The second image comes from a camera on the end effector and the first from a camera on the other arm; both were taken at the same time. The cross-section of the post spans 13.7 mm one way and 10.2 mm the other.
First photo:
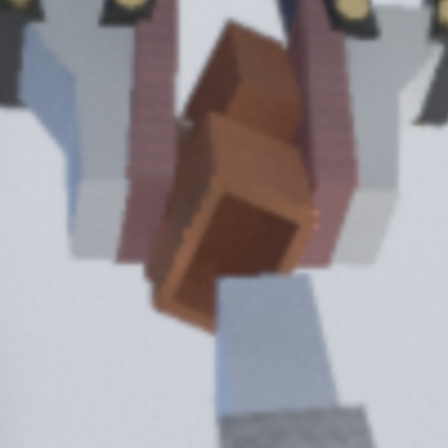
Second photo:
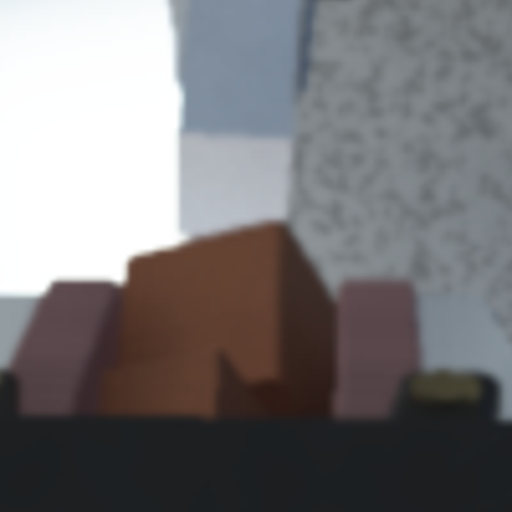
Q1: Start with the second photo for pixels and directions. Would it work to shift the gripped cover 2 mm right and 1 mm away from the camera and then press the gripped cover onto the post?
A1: Not yet. That move goes the wrong way. Swing the gripped cover's back end 2 degrees toward the camera, pivoting on its leading end. Roll it 25 degrees clockwise, as seen from its back end. Move the gripped cover 2 mm left and 1 mm away from the camera. Then slide it straight on.
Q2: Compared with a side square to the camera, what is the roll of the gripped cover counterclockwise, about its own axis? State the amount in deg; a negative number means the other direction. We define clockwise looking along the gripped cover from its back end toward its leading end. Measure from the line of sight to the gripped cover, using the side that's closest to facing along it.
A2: 25
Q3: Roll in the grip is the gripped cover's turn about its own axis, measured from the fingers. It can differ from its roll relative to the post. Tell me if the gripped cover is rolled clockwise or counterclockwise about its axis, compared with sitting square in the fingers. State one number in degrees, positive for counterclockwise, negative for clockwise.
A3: 21
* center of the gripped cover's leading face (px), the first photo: [236, 262]
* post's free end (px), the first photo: [261, 337]
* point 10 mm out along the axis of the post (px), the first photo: [252, 279]
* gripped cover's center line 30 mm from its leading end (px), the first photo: [217, 139]
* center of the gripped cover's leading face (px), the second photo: [244, 297]
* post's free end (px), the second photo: [230, 190]
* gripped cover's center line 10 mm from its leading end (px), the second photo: [238, 397]
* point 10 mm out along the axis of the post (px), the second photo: [225, 276]
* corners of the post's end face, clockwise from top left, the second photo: [174, 132], [293, 139], [283, 243], [172, 237]
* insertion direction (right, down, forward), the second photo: [-0.03, -0.80, 0.60]
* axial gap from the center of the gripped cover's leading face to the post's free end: 13 mm
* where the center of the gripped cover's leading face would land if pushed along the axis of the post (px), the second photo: [250, 187]
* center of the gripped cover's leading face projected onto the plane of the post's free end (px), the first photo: [246, 333]
